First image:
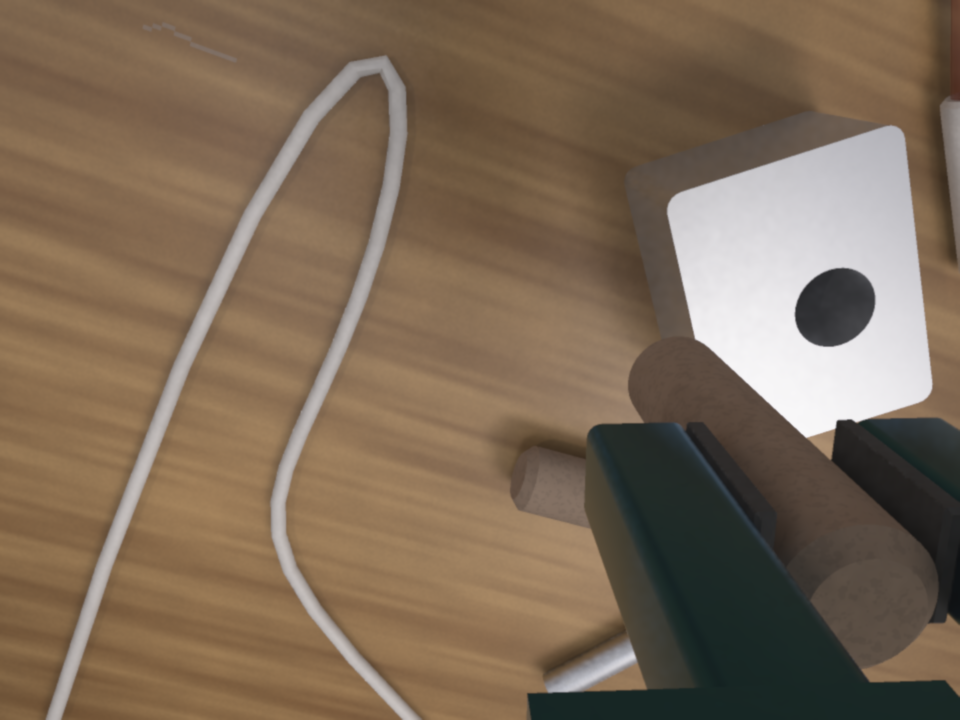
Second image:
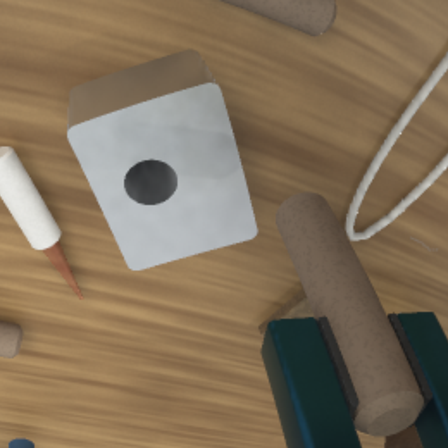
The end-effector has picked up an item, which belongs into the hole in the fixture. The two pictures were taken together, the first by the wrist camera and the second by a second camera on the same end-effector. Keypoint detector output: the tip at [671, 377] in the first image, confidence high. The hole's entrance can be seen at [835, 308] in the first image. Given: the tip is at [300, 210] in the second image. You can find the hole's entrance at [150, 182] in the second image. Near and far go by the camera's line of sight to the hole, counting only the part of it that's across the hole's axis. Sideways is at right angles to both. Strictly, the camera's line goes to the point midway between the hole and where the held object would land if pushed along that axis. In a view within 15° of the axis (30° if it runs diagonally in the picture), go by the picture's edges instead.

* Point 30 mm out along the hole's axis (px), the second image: [163, 248]
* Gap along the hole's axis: 20.5 mm
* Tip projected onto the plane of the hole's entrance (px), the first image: [636, 333]
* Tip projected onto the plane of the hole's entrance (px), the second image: [278, 169]
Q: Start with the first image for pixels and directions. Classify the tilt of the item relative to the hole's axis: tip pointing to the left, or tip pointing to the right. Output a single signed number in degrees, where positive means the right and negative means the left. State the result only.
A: 2
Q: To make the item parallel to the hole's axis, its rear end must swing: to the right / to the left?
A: Right
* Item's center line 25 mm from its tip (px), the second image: [334, 280]
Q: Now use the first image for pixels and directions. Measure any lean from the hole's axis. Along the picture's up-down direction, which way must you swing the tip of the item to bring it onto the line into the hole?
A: Upward
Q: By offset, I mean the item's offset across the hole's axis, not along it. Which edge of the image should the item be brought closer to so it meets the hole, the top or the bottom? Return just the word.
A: top
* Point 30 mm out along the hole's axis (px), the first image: [935, 371]
